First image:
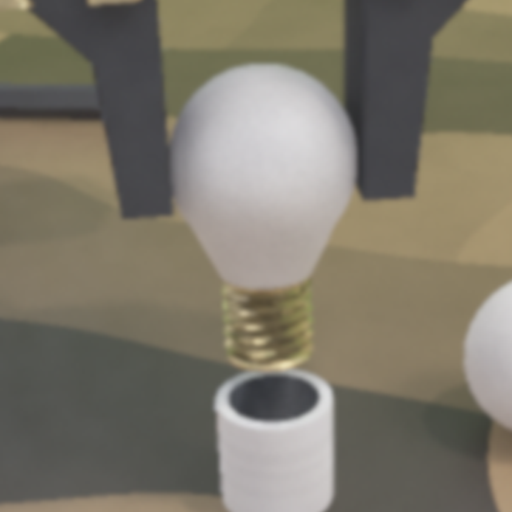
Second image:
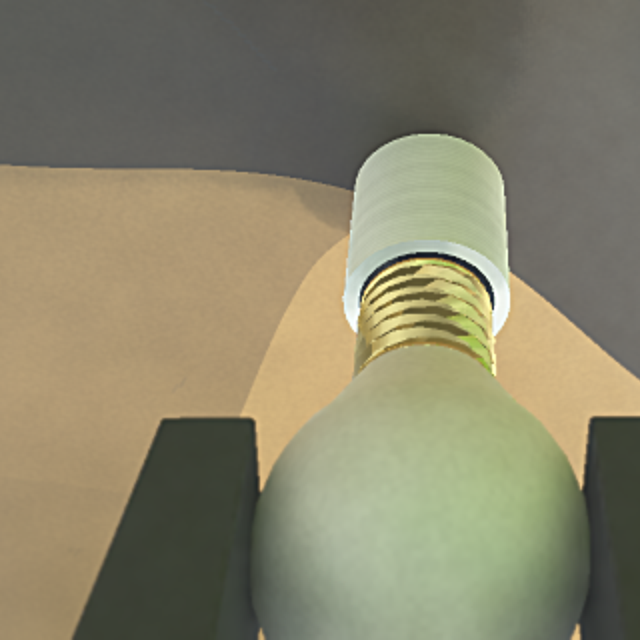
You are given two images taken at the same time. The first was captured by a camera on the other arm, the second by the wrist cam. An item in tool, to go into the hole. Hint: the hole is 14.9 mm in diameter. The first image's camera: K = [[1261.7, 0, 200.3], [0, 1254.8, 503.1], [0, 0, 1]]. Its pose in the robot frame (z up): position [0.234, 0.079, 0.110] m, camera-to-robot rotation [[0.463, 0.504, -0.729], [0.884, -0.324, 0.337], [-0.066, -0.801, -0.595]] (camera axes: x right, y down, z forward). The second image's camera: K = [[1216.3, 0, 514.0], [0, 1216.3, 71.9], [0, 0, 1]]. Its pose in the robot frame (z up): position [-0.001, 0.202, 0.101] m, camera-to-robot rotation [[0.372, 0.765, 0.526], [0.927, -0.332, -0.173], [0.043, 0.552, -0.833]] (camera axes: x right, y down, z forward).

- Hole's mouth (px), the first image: [273, 397]
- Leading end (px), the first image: [269, 355]
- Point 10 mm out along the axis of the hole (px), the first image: [271, 342]
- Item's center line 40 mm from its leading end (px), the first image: [259, 99]
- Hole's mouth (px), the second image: [427, 302]
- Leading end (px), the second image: [425, 307]
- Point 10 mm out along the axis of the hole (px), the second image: [425, 371]
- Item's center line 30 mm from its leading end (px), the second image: [422, 540]
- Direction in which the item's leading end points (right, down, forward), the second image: [-0.05, -0.47, 0.88]
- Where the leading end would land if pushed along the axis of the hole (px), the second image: [426, 272]
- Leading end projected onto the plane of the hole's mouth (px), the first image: [270, 383]
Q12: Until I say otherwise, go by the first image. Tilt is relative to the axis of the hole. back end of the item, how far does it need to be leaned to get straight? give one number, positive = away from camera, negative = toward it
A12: -6°
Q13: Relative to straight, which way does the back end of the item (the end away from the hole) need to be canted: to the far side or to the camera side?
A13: Camera side
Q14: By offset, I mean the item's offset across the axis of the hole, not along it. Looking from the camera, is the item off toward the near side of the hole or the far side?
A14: Far side
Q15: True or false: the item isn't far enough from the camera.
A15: False
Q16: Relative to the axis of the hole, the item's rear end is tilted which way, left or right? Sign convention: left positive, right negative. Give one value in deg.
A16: 0
